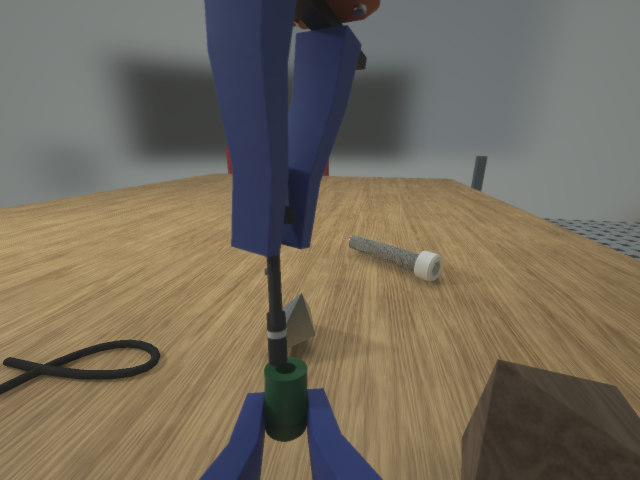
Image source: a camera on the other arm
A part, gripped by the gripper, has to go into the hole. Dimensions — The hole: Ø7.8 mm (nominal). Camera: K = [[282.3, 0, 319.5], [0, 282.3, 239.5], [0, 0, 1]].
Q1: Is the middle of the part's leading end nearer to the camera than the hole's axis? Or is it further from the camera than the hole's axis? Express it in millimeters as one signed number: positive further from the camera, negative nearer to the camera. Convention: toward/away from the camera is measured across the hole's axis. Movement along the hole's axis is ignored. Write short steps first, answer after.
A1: Tip at (278, 361), hole at (285, 368)
Gap along the axis ≈ 0.7 mm
Pushed straight in, it lands at (278, 363)
Its miss has a component of 5.5 px further from the camera
Scale that way ≈ 1.39 px/mm
Offset = 5.5 / 1.39 = 4.0 mm
So: 4.0

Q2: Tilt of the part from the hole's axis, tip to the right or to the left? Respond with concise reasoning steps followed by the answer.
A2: Tip at (278, 361)
30 mm back along its center line: (274, 288)
If it were straight, that would be at (277, 289)
The difference has a component of 3.0 px to the left
At about 2.58 px/mm, that's 3.0 / 2.58 = 1.2 mm
Its rear end leans asin(1.2 / 30) = 2° that way, so its tip points to the right
So: right

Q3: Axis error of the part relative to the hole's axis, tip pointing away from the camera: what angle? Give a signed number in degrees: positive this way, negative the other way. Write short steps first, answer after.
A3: If it were straight, the part would be seen about 60° from end-on
It's seen about 63° from end-on
Its rear end leans 63 - 60 = 3° further from the camera, so its tip points nearer to the camera
So: -3

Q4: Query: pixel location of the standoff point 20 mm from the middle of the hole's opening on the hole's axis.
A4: (285, 318)

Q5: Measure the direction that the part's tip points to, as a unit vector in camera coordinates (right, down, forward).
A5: [0.03, 1.00, 0.08]

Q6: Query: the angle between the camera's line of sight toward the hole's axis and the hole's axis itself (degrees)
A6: 59 deg

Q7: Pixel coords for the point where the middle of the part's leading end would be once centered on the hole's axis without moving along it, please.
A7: (285, 366)

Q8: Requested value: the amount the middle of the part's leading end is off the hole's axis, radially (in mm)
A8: 5.0 mm
